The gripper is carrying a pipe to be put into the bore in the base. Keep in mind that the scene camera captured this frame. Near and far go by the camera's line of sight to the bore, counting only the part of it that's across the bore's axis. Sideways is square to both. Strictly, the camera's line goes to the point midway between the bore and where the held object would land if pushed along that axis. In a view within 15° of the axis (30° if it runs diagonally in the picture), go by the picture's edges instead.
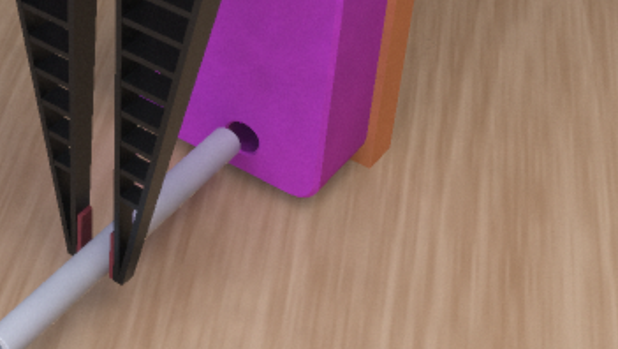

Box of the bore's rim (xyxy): [226, 122, 257, 153]
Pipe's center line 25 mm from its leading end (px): [172, 190]
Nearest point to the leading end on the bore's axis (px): [232, 147]
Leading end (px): [226, 141]
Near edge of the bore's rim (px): [250, 130]
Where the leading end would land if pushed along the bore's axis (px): [236, 132]
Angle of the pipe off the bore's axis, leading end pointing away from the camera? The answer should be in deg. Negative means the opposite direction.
3
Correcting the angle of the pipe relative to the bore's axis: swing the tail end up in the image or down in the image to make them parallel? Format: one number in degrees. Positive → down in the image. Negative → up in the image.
0
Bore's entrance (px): [241, 138]
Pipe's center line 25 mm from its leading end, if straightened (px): [170, 193]
